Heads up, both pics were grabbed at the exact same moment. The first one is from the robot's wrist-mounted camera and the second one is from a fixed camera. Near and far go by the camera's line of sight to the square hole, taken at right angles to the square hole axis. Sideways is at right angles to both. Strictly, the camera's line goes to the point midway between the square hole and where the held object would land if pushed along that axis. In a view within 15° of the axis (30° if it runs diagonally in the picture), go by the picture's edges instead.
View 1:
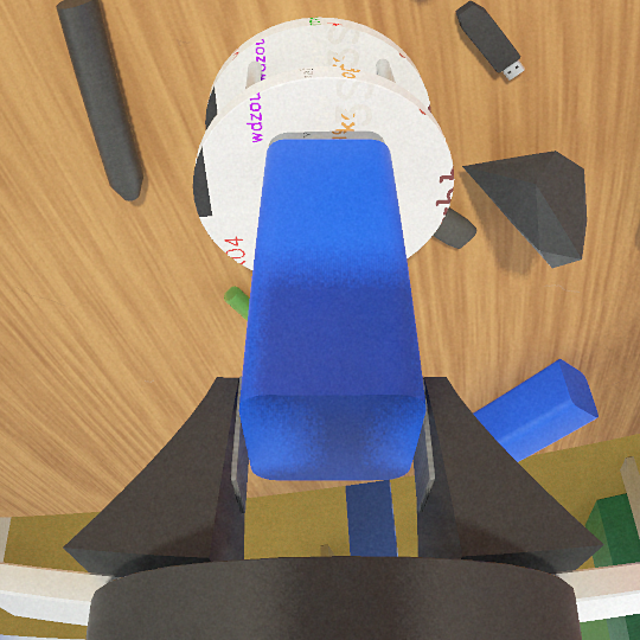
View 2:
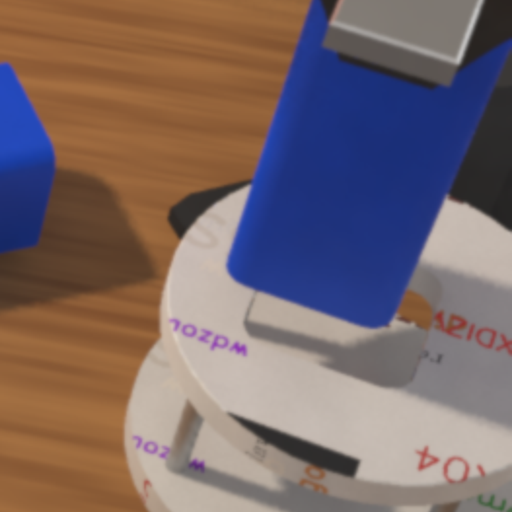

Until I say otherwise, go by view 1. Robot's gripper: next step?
Tilt the held peg's rear end 3 degrees to the right, pivoting on its tip. Move the held peg 8.0 mm further from the camera. Then guide it straight in.
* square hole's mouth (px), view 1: [326, 179]
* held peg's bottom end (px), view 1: [328, 189]
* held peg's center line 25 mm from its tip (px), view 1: [329, 244]
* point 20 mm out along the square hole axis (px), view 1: [330, 217]
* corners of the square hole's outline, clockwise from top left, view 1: [266, 133], [386, 130], [379, 220], [272, 223]
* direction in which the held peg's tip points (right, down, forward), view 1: [0.00, -0.78, 0.62]
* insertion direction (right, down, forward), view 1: [-0.04, -0.78, 0.62]
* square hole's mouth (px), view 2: [343, 306]
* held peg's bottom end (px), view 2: [326, 246]
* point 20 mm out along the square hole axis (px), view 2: [368, 245]
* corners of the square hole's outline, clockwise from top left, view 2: [283, 220], [449, 276], [407, 396], [236, 336]
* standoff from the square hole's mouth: 16.3 mm
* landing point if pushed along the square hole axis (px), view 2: [307, 295]
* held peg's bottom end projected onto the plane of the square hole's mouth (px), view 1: [325, 159]
